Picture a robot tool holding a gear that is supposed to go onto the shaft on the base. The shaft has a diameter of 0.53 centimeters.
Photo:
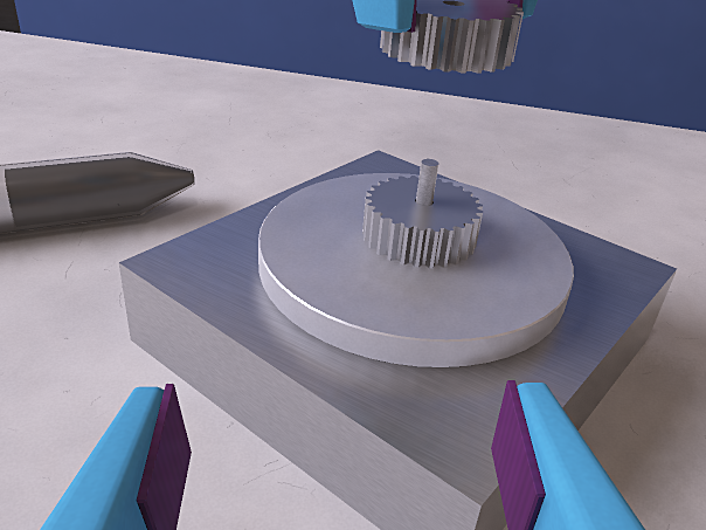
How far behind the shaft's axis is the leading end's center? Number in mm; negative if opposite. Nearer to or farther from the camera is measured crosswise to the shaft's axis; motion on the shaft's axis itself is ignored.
1.9

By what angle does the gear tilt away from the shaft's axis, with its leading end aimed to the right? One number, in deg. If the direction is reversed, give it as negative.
0

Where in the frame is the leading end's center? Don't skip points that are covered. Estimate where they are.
(446, 52)

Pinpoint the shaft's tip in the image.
(430, 162)

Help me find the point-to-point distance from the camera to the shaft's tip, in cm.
20.4 cm

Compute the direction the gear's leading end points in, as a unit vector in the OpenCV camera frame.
[-0.07, 0.82, 0.57]

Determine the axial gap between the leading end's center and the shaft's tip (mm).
32.2

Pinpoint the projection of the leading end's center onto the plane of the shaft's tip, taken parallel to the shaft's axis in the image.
(430, 159)

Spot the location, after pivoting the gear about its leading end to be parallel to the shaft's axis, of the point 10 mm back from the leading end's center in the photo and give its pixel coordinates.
(451, 14)
